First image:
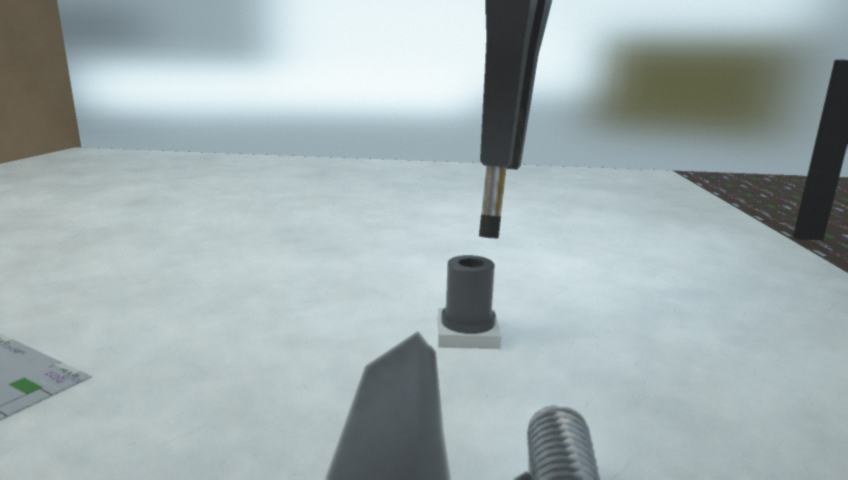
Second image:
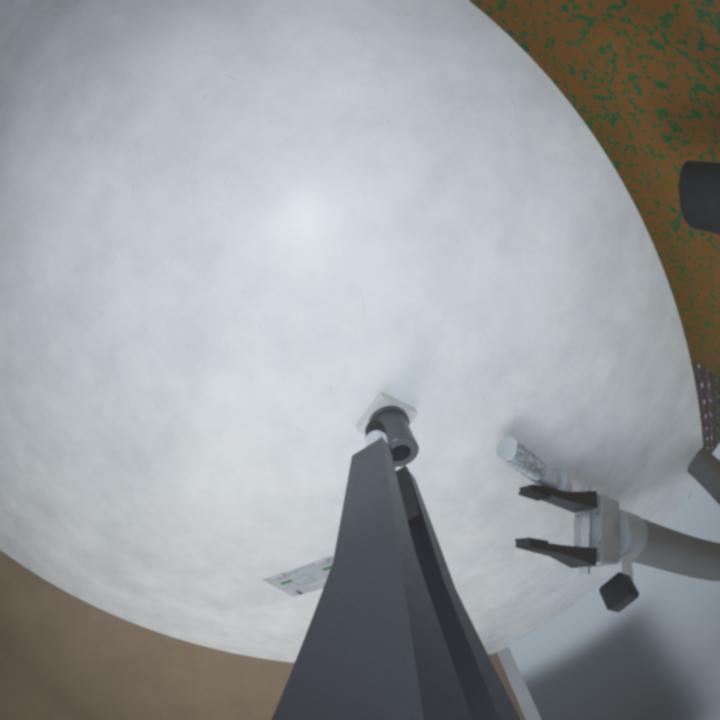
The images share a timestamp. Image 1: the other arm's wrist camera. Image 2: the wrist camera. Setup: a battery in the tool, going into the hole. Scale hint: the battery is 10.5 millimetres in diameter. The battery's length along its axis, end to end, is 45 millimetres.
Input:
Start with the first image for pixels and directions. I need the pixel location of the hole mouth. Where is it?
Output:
(471, 262)

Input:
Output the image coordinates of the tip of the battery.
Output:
(488, 237)

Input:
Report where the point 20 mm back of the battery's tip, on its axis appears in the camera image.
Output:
(492, 198)

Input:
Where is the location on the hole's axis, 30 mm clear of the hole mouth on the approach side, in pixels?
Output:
(474, 201)

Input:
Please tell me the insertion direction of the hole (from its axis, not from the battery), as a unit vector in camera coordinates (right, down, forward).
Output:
[-0.02, 0.95, 0.31]

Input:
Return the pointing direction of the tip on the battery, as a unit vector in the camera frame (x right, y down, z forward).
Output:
[-0.10, 0.99, 0.09]

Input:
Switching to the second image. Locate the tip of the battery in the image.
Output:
(375, 429)

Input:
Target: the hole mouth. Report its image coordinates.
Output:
(400, 453)

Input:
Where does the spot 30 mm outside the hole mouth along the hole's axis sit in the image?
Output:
(415, 490)

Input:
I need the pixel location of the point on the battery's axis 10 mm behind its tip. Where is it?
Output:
(376, 438)

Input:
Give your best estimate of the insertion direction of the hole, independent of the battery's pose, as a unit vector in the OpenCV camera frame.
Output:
[-0.17, -0.41, 0.90]

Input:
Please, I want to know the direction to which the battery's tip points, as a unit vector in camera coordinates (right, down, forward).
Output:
[-0.02, -0.24, 0.97]

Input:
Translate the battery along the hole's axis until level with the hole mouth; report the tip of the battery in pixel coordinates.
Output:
(373, 424)

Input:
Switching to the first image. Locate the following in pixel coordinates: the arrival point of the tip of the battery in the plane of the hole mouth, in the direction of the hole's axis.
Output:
(488, 245)

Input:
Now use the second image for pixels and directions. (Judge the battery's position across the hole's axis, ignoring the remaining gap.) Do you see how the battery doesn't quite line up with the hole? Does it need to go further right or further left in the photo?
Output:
It needs to go further right.

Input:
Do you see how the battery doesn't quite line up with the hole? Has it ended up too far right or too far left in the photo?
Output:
It's ended up too far left.

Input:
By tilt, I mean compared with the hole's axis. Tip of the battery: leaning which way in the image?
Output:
Right

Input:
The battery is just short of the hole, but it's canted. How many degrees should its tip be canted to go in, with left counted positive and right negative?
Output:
+5°

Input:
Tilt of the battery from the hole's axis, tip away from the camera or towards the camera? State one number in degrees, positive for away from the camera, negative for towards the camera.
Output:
+13

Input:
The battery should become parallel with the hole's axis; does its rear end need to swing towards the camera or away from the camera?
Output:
away

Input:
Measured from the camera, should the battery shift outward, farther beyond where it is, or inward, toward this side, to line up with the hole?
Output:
Outward
